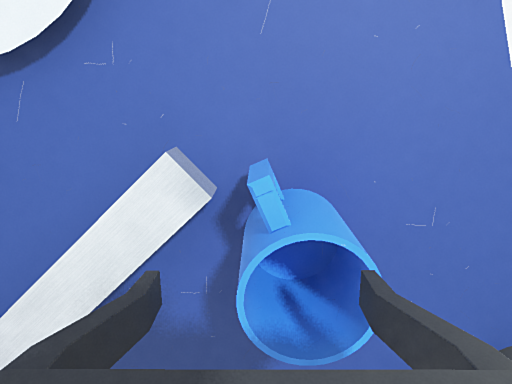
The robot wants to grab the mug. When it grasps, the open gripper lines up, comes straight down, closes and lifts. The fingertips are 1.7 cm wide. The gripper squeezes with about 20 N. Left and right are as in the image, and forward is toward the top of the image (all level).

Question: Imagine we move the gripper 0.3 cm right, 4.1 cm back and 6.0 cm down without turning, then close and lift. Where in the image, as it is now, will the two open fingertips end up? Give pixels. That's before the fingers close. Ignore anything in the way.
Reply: [196, 298] and [334, 298]

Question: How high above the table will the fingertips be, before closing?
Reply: 4.4 cm

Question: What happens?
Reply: A finger hits the mug on the way in.

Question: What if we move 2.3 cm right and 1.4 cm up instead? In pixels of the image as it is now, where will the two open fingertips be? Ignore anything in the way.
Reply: [209, 306] and [429, 306]

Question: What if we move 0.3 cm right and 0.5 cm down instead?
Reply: [170, 282] and [363, 282]

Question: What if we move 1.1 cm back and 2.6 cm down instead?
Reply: [176, 281] and [344, 280]

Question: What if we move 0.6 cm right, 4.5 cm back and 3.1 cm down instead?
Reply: [193, 332] and [349, 332]

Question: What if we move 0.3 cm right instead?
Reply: [167, 287] and [366, 287]

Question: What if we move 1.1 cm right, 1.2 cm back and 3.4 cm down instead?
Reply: [201, 276] and [362, 276]

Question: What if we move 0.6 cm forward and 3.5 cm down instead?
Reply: [178, 243] and [341, 243]

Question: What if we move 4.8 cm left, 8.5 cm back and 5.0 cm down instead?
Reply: [116, 370] and [252, 370]
